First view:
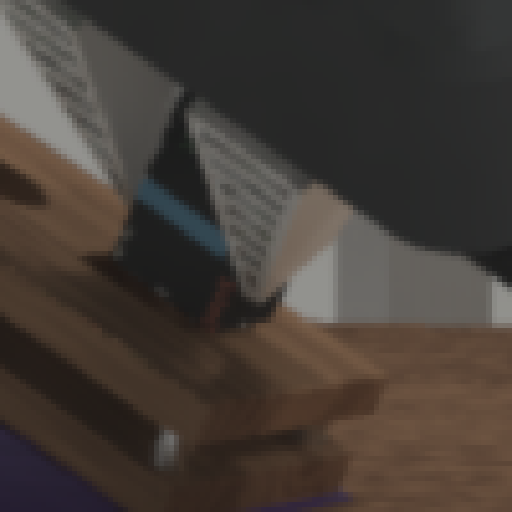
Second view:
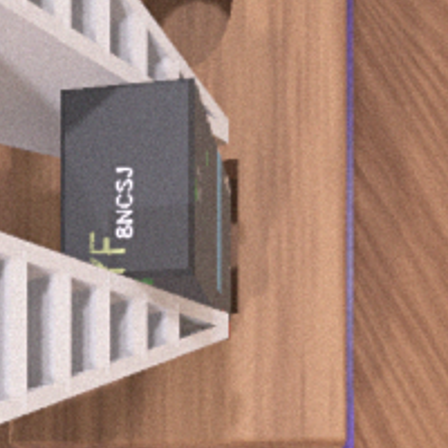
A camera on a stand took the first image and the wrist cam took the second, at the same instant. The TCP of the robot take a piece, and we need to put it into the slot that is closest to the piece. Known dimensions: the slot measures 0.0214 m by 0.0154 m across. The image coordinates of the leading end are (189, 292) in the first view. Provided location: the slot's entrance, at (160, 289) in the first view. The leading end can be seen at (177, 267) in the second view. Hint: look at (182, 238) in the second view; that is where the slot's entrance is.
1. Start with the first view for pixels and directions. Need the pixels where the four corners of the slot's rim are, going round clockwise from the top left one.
(75, 256), (137, 248), (245, 322), (185, 331)

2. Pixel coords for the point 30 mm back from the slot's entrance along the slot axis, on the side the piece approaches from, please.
(240, 104)

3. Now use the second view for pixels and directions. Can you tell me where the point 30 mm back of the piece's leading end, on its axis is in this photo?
(132, 189)

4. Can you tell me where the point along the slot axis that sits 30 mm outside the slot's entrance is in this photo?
(153, 144)

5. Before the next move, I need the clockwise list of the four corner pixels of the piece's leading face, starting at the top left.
(130, 200), (226, 193), (226, 336), (130, 340)

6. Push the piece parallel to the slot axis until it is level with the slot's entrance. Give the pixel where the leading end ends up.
(179, 272)

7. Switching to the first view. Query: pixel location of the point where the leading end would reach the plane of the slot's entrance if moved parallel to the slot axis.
(183, 305)

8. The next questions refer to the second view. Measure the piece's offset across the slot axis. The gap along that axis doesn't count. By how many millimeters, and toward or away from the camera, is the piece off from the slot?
4.4 mm toward the camera.

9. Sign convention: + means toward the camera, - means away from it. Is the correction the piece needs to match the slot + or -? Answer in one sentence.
The correction is -.

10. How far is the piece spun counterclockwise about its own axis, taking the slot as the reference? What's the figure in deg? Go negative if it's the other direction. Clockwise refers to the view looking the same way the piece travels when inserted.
0

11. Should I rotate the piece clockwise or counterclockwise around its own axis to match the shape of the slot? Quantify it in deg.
0°

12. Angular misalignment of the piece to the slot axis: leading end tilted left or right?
right

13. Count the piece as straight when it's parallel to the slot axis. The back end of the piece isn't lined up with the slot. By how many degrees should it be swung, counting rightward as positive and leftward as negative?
+4°

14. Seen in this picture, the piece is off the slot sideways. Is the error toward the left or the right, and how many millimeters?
Toward the left, 1.7 mm

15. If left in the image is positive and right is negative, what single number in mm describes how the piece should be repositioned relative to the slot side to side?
-1.7 mm

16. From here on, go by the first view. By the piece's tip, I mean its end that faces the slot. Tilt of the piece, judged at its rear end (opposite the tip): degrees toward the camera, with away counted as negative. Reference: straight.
4°

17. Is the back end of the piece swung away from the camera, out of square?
No
